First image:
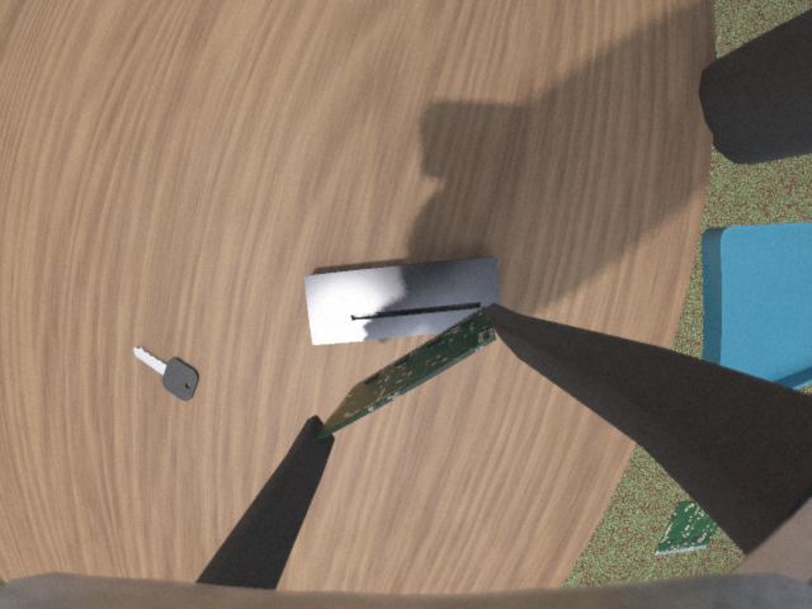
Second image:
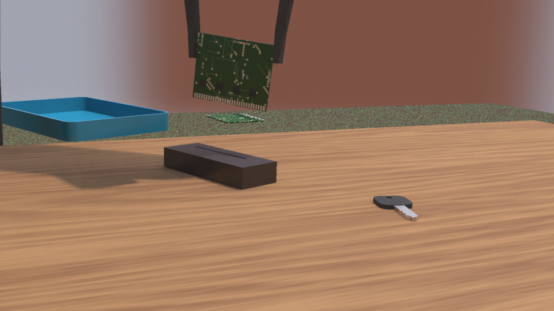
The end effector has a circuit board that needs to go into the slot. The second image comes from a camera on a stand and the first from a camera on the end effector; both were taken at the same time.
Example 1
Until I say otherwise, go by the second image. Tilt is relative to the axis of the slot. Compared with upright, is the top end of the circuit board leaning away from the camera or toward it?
toward
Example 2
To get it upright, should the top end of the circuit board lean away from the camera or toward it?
away
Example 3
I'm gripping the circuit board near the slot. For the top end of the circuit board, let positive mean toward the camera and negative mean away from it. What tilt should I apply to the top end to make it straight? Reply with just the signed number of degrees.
-6
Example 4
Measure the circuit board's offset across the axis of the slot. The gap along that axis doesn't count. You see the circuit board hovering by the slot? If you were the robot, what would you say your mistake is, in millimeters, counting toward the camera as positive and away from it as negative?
-5.6 mm
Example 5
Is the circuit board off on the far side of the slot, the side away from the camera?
Yes
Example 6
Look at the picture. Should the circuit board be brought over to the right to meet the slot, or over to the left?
left
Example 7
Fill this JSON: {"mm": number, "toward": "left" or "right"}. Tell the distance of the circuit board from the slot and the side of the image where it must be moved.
{"mm": 7.4, "toward": "left"}
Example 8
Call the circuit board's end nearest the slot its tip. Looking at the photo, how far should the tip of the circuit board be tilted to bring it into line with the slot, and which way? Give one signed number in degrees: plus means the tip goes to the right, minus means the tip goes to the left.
5°
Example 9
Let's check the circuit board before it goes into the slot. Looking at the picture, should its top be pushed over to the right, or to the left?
Left
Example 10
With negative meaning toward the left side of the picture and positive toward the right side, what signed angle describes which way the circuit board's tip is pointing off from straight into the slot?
-5°
